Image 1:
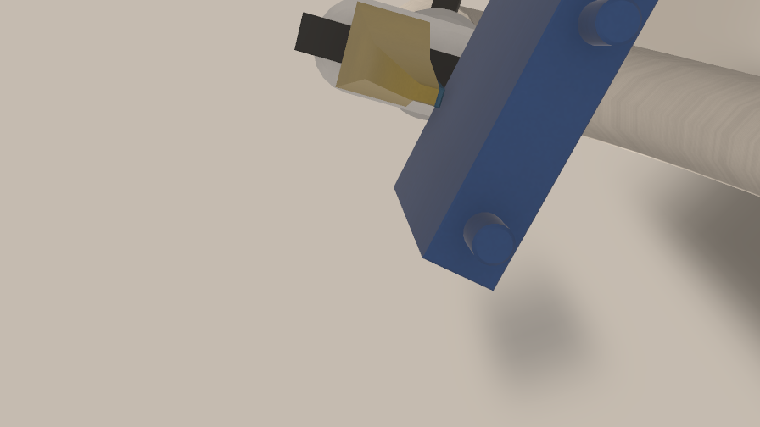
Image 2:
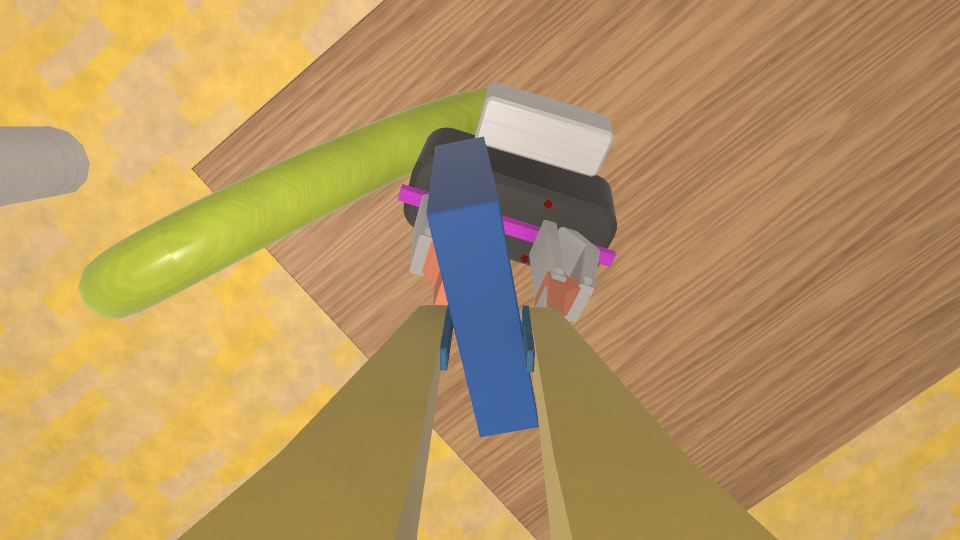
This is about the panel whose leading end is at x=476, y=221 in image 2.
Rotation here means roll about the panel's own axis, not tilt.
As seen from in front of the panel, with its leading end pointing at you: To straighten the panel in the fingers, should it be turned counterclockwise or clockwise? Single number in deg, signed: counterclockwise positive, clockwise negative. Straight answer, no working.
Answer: +11
